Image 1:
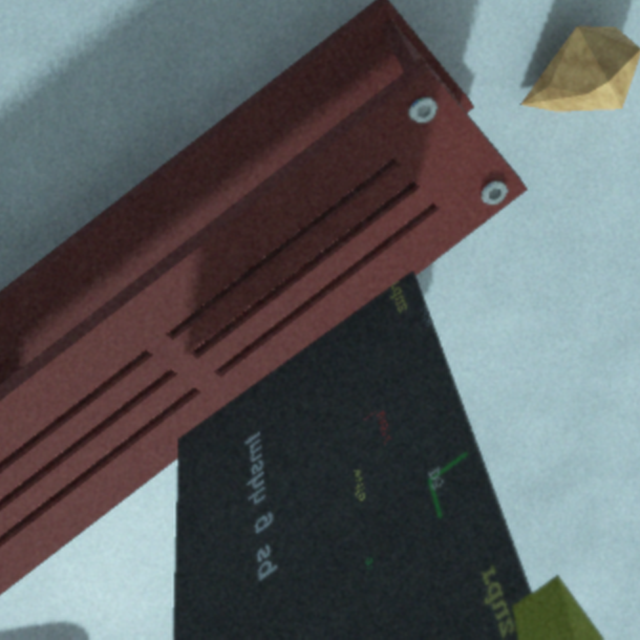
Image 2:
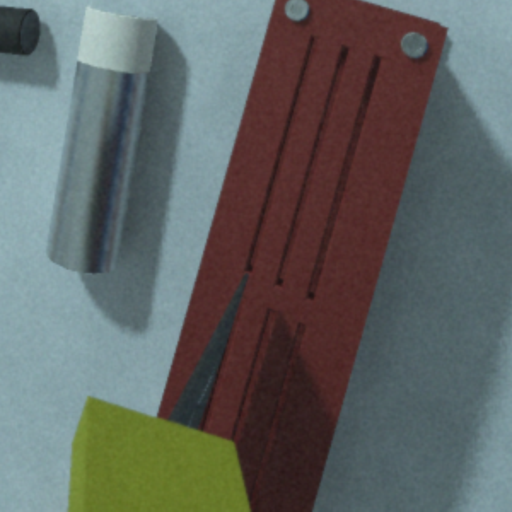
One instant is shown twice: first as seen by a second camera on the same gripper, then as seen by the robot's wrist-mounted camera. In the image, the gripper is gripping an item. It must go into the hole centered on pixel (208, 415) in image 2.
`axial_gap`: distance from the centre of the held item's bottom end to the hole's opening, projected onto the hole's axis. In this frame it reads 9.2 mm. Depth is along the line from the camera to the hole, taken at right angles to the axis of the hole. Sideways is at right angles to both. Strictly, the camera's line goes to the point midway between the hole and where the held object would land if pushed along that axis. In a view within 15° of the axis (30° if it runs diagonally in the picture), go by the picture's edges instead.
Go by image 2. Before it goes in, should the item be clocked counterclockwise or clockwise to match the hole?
counterclockwise

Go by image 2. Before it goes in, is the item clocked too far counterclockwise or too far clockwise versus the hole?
clockwise

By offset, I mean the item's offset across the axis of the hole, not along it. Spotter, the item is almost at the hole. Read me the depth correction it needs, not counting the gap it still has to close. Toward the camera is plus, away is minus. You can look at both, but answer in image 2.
-9 mm

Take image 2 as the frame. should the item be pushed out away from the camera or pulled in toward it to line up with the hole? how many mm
pushed out away from the camera, 9 mm
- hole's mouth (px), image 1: [327, 289]
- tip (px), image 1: [296, 354]
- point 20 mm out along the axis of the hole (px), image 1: [344, 367]
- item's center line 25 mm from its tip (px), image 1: [313, 471]
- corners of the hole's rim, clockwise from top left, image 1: [221, 368], [429, 207], [433, 211], [225, 371]
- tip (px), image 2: [207, 394]
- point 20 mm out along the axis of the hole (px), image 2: [183, 468]
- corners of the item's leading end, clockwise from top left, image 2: [243, 278], [247, 280], [171, 509], [167, 507]
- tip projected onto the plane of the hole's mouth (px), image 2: [217, 373]
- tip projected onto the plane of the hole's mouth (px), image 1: [291, 319]
